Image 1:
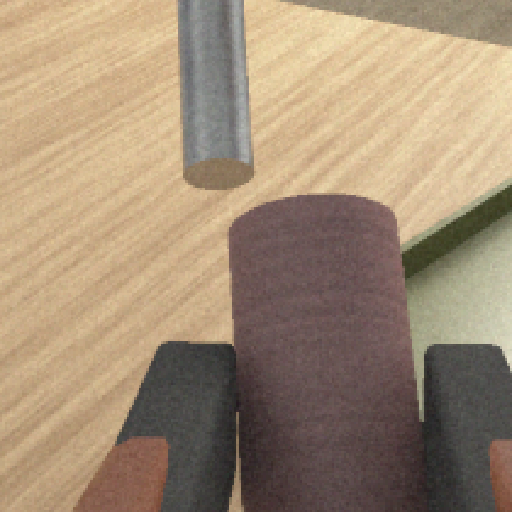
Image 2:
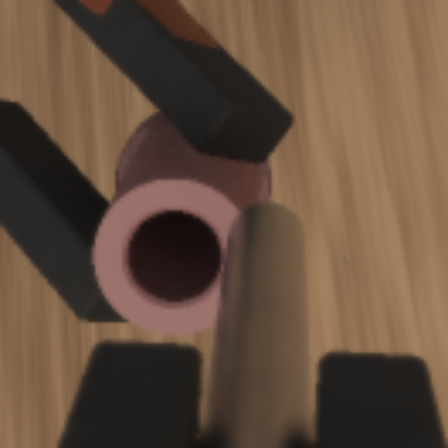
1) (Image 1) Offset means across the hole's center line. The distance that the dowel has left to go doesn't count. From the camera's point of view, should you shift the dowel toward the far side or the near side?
The near side
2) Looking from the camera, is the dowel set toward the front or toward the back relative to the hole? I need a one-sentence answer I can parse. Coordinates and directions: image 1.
It is set toward the back.
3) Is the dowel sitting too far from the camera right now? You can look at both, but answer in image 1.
Yes
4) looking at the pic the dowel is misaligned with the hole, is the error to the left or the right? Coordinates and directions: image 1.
to the left
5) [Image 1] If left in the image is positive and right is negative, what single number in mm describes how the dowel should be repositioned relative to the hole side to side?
-10.6 mm
